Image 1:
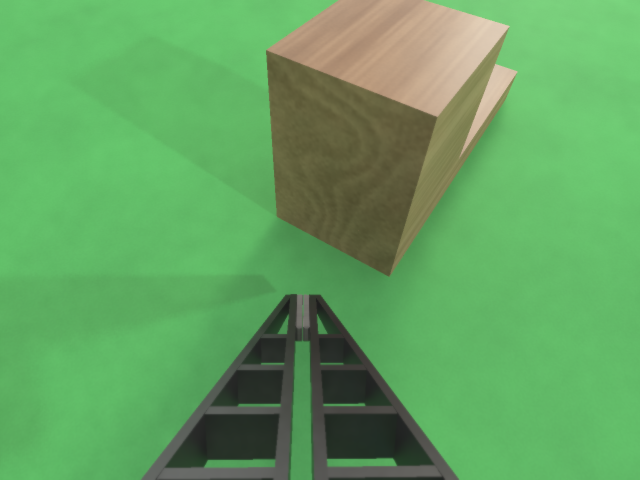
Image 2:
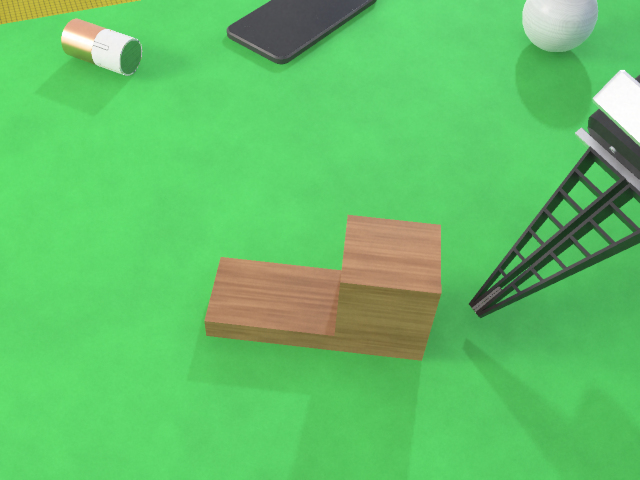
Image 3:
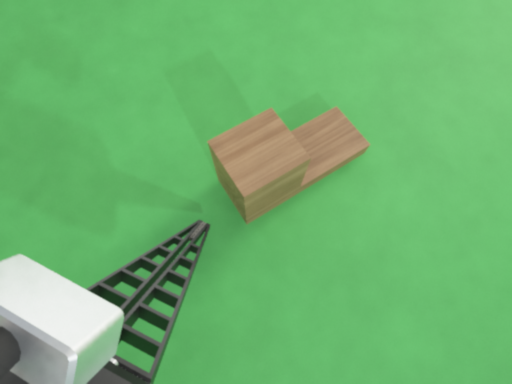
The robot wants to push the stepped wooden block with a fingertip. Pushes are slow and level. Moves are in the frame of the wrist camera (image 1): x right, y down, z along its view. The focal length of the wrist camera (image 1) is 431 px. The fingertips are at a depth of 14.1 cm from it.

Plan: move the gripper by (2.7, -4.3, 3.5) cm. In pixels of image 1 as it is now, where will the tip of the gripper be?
(373, 183)

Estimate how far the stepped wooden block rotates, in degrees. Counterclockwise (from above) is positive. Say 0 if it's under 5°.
0

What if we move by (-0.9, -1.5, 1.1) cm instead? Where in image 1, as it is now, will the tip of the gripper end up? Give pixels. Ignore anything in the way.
(279, 253)

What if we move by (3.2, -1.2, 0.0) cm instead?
(400, 265)

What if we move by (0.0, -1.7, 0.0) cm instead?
(303, 247)

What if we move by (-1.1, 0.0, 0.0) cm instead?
(270, 300)
